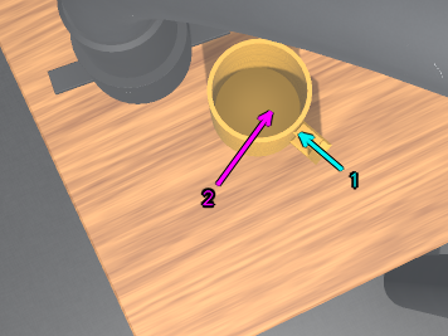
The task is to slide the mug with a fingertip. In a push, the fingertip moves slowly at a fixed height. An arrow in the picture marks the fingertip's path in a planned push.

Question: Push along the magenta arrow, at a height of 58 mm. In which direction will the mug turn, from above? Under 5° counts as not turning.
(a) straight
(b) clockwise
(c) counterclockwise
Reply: c
